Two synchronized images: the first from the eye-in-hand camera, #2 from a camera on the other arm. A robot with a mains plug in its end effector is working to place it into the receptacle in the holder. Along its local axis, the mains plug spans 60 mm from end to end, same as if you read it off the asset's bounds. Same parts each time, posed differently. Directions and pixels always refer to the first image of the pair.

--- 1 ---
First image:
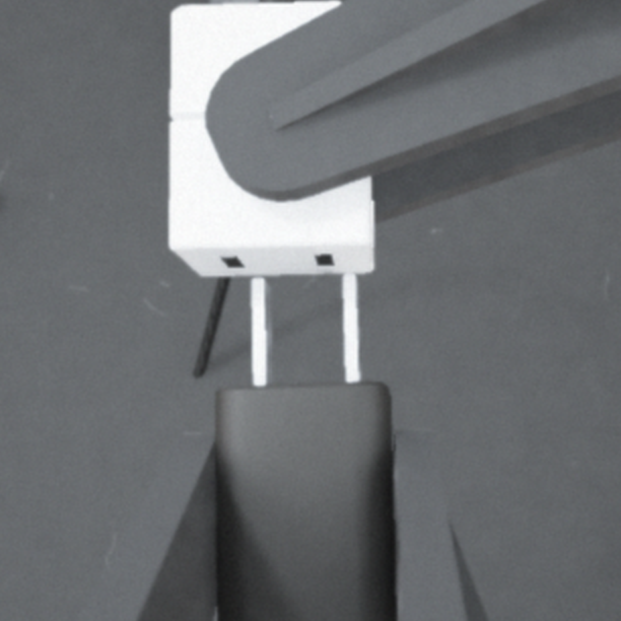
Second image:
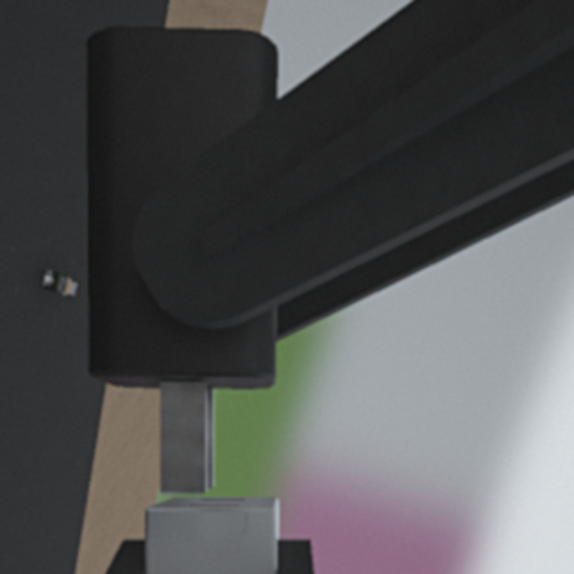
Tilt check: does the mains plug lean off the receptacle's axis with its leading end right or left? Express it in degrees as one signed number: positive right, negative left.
-1
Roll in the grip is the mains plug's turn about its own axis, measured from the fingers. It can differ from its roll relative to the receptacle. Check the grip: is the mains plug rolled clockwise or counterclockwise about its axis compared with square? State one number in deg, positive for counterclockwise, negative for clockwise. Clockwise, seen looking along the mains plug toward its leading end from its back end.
2
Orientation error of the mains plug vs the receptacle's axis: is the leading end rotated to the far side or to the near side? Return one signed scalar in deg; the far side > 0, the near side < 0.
1
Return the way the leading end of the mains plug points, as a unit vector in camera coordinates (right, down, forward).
[-0.03, -0.99, 0.13]

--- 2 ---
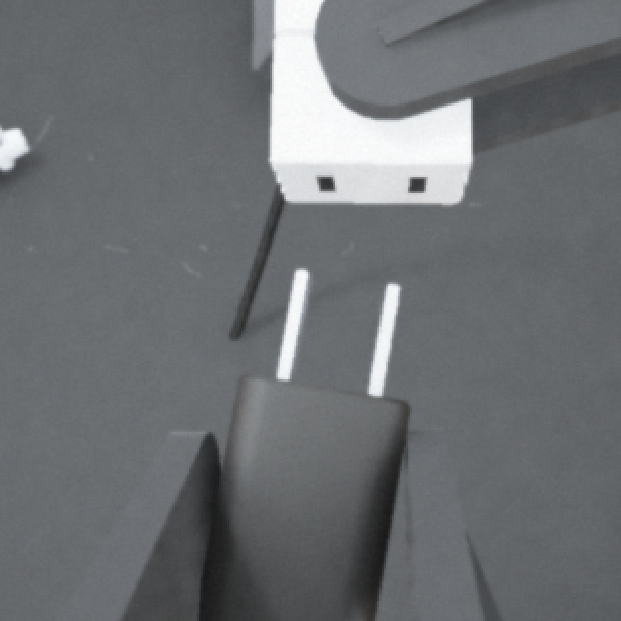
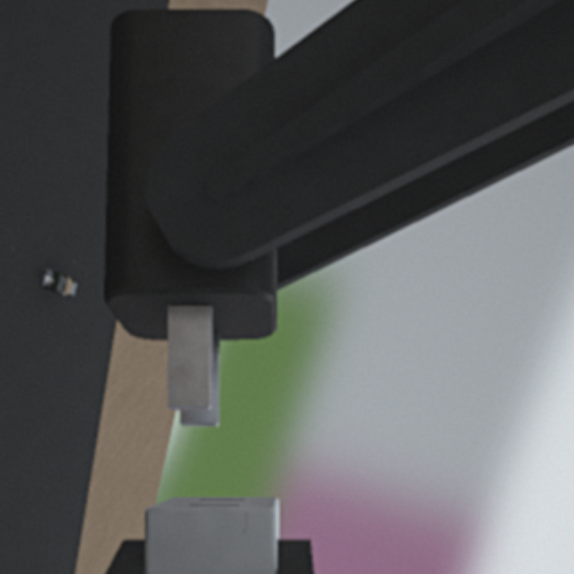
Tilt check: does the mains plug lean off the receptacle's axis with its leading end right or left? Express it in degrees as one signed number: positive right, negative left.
9
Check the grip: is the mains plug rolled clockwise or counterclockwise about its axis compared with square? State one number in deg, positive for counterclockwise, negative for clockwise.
0
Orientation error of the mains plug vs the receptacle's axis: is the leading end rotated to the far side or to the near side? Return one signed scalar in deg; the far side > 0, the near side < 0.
-1
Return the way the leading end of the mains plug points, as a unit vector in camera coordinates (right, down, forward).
[0.17, -0.98, 0.11]

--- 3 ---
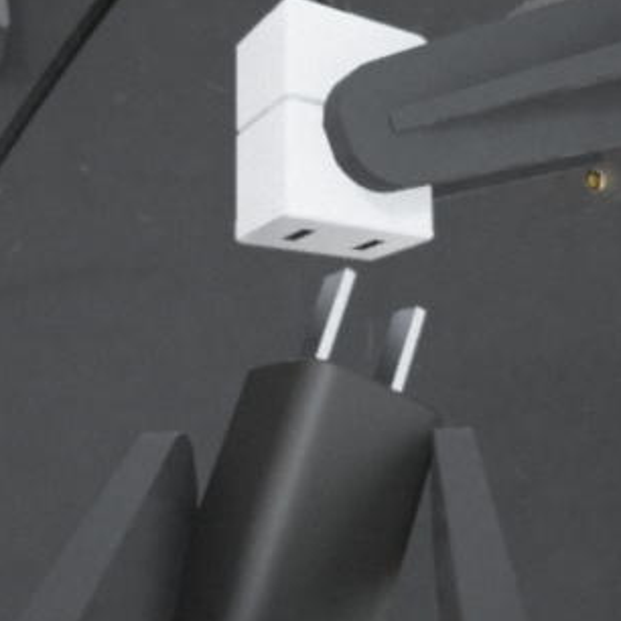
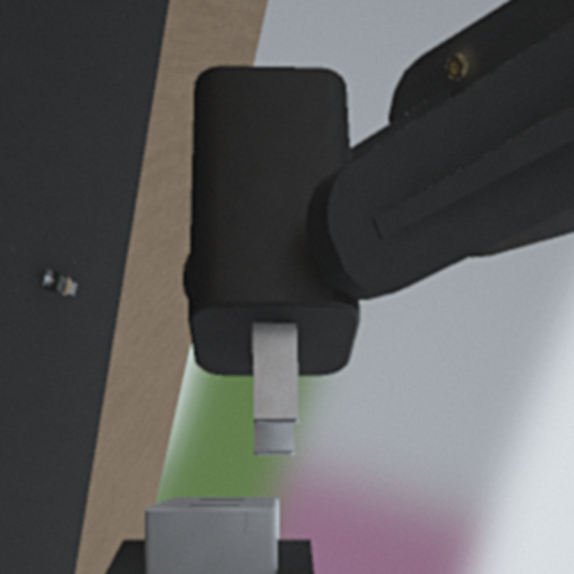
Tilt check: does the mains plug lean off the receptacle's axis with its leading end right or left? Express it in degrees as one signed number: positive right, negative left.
18
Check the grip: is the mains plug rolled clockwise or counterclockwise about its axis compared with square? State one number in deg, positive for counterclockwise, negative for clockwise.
-34
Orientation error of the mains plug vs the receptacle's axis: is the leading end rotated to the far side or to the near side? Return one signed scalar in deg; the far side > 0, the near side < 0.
10
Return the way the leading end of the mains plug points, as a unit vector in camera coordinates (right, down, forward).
[0.29, -0.91, 0.28]

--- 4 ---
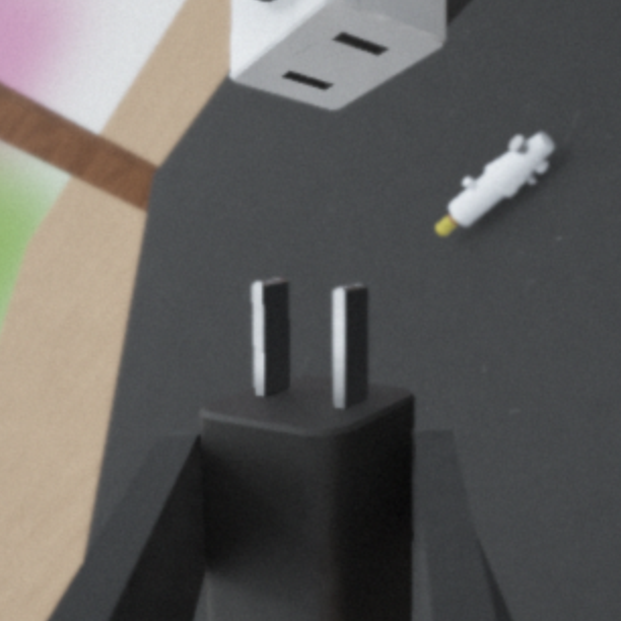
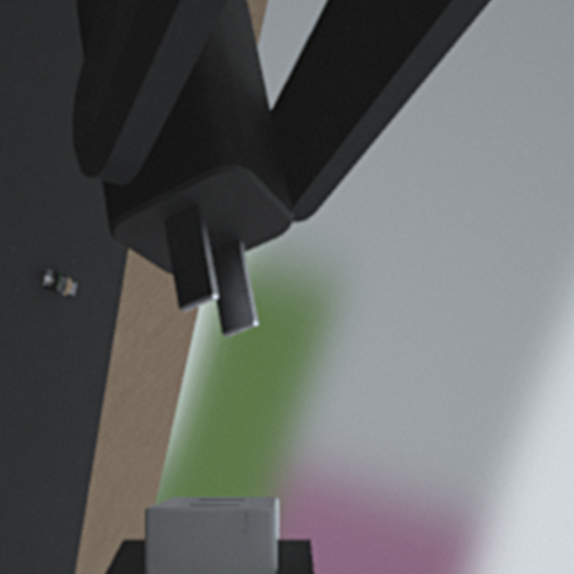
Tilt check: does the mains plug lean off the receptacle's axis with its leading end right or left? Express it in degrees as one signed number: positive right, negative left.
-1
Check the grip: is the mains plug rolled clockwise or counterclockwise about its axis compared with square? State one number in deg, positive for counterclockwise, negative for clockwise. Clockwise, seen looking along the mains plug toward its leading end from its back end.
29
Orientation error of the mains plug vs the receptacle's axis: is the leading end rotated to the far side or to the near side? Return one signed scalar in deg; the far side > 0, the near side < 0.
-18
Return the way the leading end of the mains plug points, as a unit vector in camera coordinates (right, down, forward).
[0.00, -0.98, -0.19]

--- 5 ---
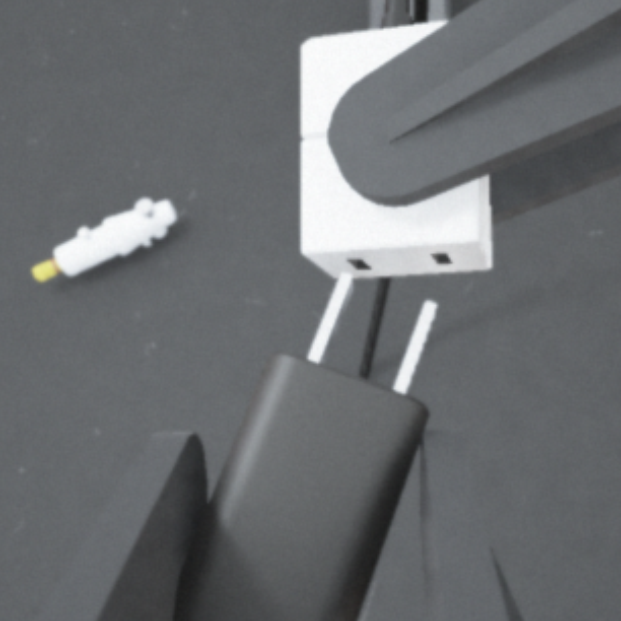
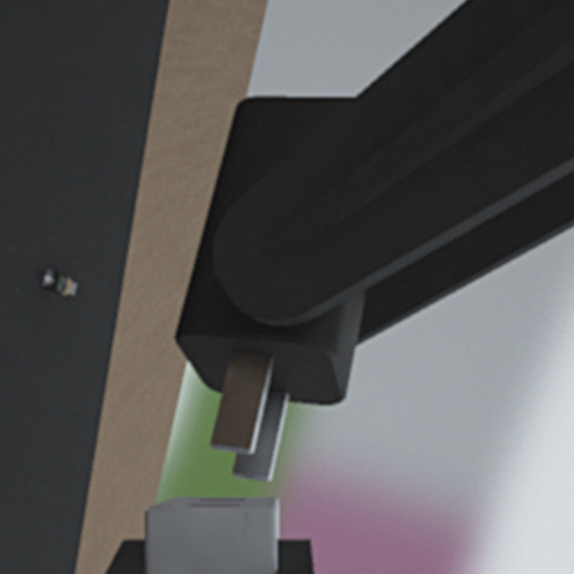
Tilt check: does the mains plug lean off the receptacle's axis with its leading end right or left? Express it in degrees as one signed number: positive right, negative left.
20
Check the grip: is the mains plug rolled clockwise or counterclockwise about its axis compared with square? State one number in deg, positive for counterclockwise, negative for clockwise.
-1
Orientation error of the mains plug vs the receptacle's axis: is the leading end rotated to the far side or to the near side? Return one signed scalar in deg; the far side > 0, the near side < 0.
8
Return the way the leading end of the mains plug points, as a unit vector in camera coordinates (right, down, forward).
[0.34, -0.91, 0.24]

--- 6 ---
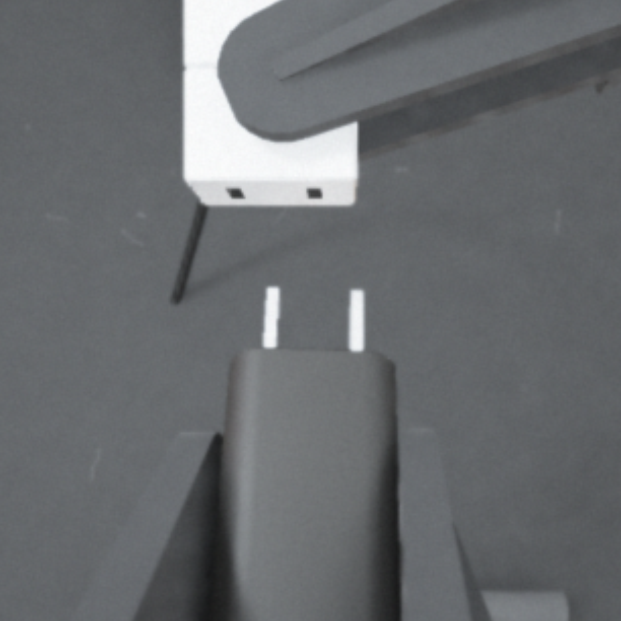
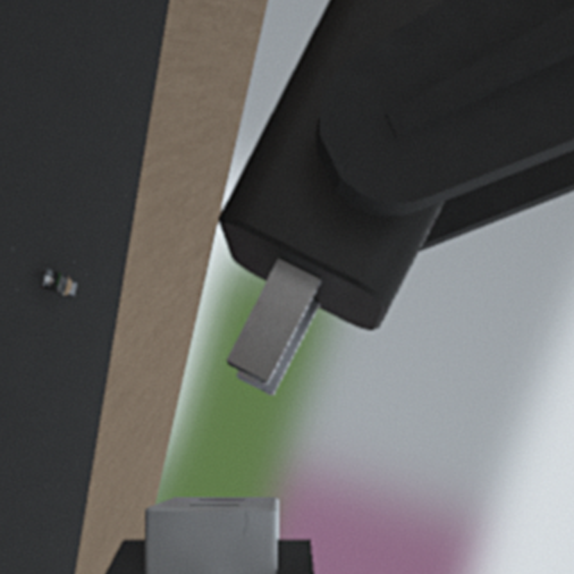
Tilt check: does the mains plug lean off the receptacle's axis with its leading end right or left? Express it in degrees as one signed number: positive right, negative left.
2
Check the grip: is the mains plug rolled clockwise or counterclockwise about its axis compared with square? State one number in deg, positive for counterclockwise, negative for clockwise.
-6
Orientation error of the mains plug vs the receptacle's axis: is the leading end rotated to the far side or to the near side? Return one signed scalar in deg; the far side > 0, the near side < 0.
27
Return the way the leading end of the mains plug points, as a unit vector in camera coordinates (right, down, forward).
[-0.01, -0.87, 0.50]
